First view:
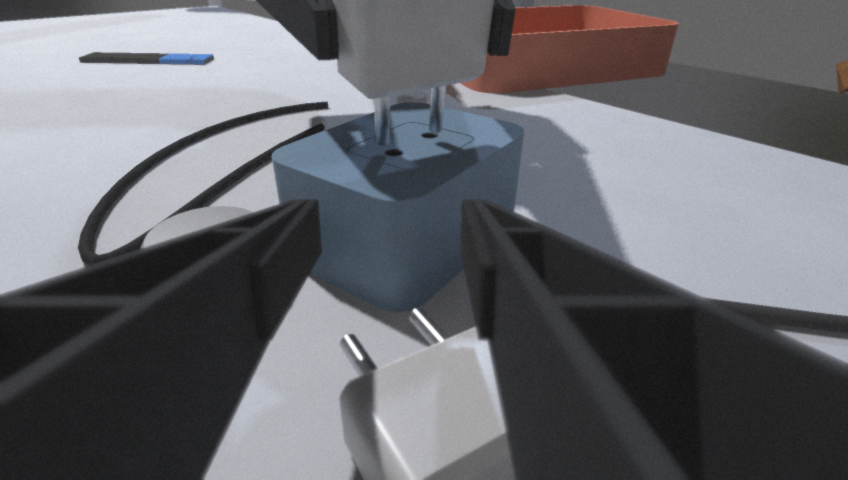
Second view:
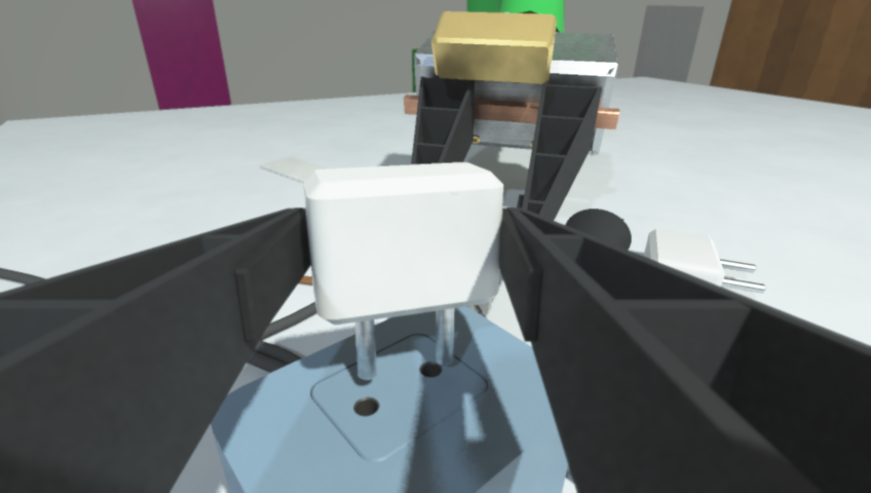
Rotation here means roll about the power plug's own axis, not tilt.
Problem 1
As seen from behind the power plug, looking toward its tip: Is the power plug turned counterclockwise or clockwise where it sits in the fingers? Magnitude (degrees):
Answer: 18° counterclockwise
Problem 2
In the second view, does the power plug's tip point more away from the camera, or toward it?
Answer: away
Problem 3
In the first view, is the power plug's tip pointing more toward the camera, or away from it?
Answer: away
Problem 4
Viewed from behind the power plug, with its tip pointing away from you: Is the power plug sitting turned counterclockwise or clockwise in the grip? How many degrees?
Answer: 18° counterclockwise
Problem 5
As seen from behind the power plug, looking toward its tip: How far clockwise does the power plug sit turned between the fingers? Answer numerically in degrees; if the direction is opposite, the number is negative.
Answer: -18
